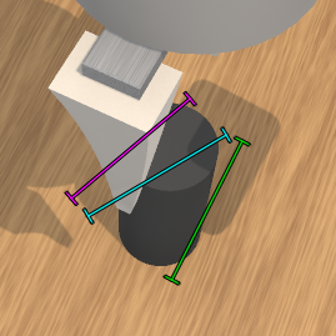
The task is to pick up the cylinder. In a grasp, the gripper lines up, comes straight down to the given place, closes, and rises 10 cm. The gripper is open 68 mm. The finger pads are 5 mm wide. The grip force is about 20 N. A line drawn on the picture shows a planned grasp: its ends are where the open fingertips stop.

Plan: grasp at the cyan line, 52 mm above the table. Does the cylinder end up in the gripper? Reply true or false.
true
